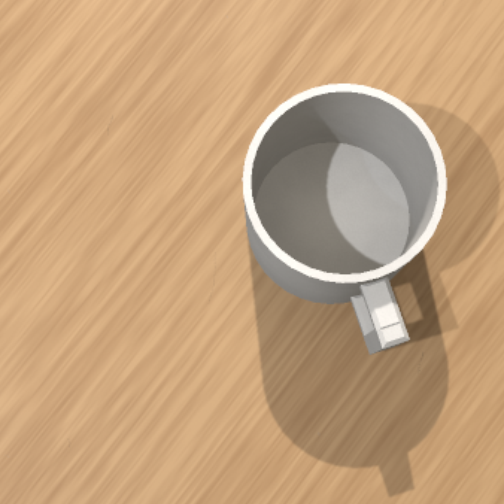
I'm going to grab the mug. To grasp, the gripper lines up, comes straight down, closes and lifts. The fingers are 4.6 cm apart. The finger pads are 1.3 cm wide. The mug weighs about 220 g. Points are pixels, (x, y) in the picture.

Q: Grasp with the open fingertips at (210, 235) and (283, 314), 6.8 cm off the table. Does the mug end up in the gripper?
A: No.
